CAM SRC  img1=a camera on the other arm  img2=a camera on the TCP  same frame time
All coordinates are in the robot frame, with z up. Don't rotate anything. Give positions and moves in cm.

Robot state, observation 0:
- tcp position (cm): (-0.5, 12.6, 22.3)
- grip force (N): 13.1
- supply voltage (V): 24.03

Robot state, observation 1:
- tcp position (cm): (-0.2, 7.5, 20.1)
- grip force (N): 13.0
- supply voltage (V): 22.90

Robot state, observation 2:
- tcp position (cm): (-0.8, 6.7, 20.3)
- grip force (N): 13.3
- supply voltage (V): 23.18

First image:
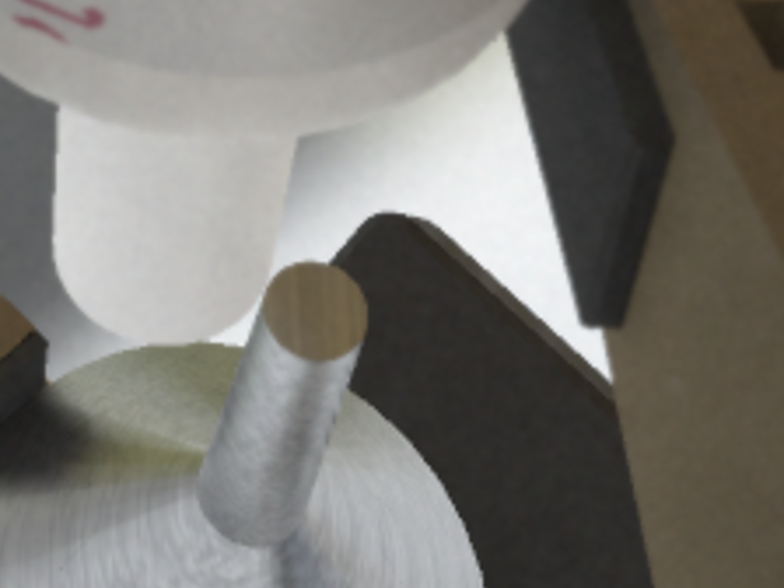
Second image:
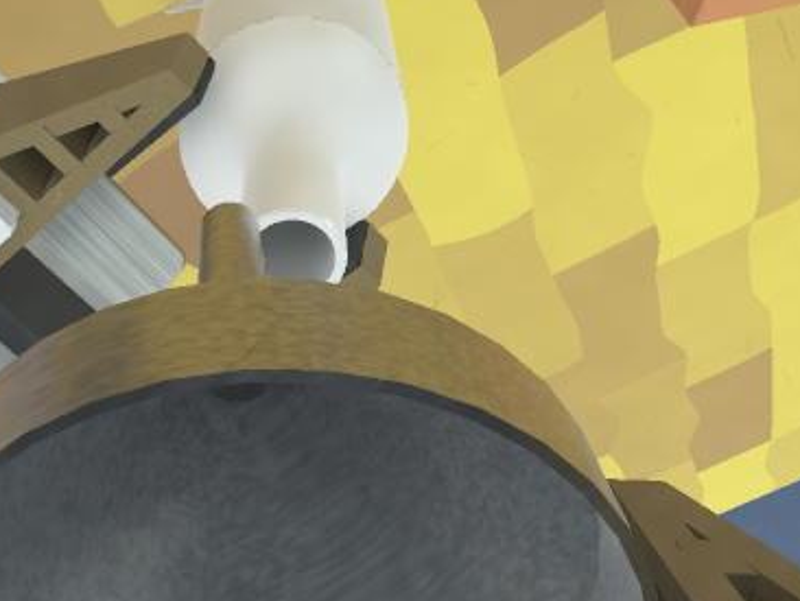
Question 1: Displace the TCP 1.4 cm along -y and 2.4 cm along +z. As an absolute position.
(-0.8, 5.3, 22.7)

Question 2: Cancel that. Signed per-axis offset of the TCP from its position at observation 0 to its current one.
(-0.3, -5.9, -2.0)
